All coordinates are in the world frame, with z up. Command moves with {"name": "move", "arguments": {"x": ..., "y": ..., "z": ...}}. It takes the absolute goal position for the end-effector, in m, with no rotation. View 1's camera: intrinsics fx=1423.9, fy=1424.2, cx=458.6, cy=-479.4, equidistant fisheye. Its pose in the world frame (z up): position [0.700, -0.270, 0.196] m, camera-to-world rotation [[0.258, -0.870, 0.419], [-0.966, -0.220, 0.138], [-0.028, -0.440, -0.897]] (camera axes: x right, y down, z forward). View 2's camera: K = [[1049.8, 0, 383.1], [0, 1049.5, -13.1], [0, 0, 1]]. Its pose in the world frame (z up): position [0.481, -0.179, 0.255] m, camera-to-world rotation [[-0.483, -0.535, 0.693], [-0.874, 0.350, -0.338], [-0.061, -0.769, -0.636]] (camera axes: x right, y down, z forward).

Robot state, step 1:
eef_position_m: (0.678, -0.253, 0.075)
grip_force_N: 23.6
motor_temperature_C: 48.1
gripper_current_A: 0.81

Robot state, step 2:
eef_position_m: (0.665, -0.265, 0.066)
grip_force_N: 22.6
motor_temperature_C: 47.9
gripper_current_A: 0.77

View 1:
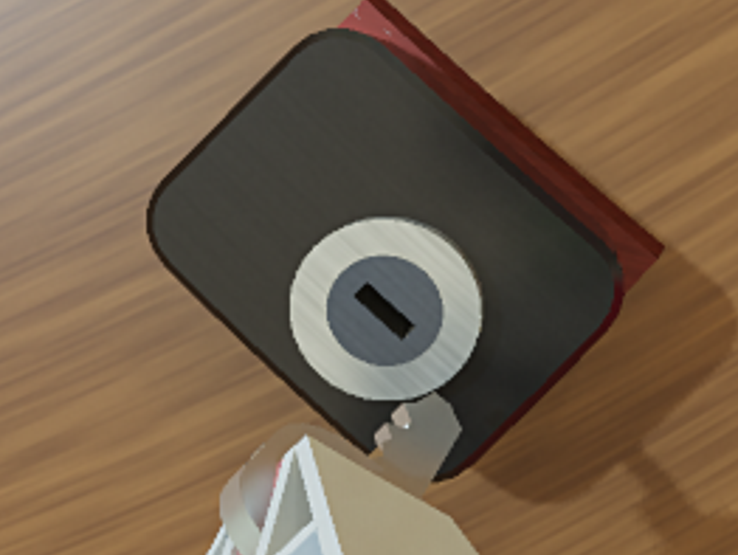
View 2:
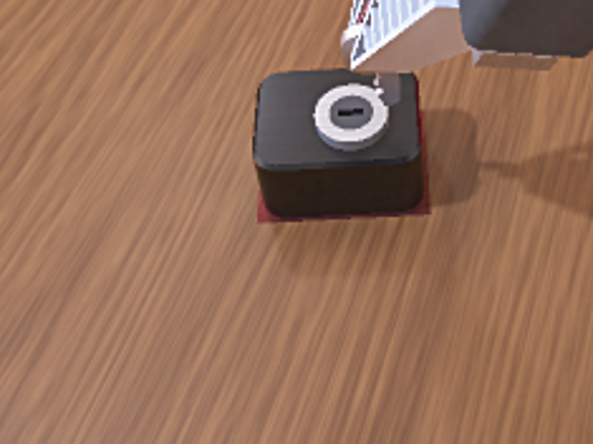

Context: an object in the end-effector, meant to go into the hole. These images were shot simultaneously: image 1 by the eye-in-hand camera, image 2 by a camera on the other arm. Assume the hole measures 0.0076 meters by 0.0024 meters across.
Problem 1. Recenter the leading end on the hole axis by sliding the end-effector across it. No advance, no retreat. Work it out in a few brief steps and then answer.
Now at (0.665, -0.265, 0.066)
Move by (0.008, 0.009, 0.000)
x: 0.665 + 0.008 = 0.673
y: -0.265 + 0.009 = -0.256
z: 0.066 + 0.000 = 0.066
Final answer: {"name": "move", "arguments": {"x": 0.673, "y": -0.256, "z": 0.066}}

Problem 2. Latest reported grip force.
22.6 N
